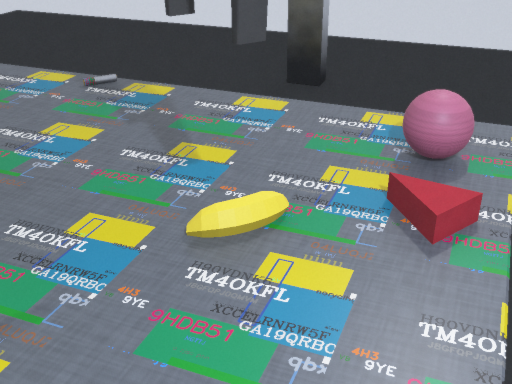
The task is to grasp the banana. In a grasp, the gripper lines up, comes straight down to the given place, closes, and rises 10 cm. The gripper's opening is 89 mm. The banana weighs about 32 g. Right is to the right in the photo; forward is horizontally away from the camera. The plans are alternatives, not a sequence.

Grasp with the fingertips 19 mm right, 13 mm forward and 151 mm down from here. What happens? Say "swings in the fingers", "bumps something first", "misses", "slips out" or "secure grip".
secure grip

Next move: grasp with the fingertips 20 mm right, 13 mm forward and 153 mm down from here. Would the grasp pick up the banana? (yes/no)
yes

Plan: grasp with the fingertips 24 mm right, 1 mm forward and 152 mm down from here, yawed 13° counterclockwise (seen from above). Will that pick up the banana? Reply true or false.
true

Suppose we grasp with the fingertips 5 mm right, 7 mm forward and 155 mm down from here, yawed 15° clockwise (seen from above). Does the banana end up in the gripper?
Yes

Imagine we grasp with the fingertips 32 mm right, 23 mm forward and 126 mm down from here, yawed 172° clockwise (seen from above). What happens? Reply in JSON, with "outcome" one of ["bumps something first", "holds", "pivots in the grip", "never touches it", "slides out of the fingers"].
{"outcome": "never touches it"}

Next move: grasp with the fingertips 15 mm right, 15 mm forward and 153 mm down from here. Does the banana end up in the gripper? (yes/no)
yes
